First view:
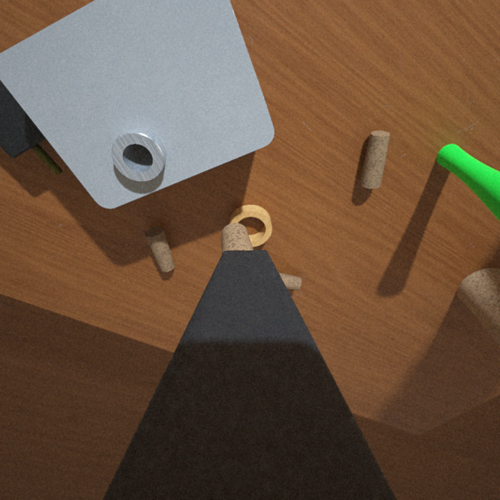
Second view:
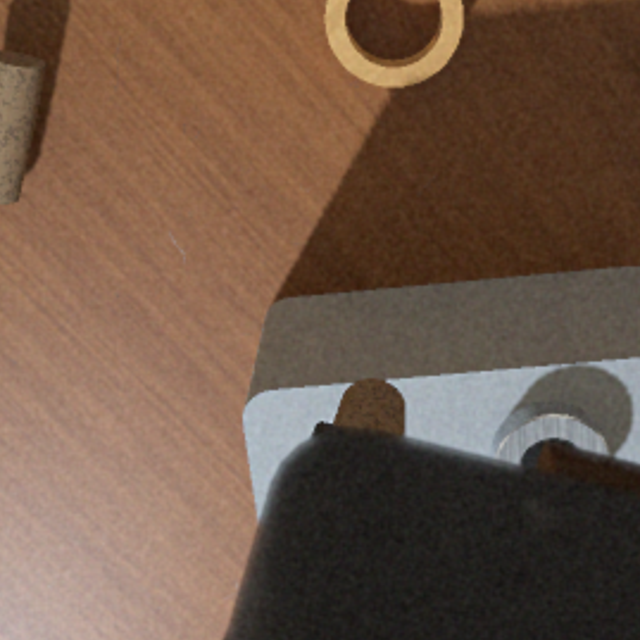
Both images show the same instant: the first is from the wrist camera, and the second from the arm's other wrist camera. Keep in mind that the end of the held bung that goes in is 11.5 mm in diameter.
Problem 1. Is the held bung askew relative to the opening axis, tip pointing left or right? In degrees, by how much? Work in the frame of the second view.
Right, 6°

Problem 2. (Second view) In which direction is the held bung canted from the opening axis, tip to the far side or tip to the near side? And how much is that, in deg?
0°

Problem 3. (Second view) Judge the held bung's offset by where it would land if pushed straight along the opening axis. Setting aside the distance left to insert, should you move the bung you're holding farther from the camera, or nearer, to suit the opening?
Farther

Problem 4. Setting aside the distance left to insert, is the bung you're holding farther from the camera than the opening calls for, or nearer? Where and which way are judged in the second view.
Nearer
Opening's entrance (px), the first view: (137, 158)
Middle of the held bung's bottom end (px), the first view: (234, 234)
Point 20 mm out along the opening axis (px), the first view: (125, 178)
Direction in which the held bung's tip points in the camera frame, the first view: [-0.13, -0.56, 0.82]
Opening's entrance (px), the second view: (552, 467)
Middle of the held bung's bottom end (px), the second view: (373, 408)
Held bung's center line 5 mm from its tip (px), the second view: (369, 424)
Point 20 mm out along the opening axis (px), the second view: (570, 529)
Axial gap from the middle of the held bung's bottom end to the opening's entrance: 31.7 mm
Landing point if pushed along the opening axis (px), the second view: (372, 324)
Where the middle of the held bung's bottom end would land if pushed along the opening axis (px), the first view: (234, 195)

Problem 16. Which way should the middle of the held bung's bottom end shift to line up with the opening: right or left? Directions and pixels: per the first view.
Left
